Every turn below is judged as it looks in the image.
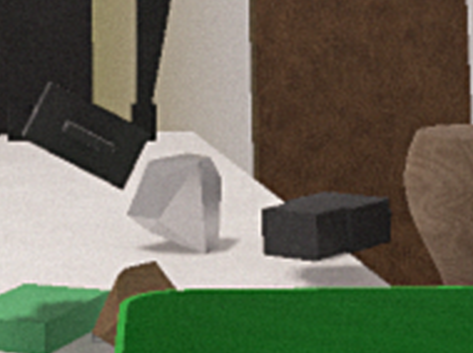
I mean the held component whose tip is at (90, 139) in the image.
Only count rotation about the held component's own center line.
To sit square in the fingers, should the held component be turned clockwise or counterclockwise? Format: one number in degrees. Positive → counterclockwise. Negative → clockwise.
27
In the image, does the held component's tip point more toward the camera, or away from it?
Toward
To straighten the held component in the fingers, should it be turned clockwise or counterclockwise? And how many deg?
Counterclockwise, 27°
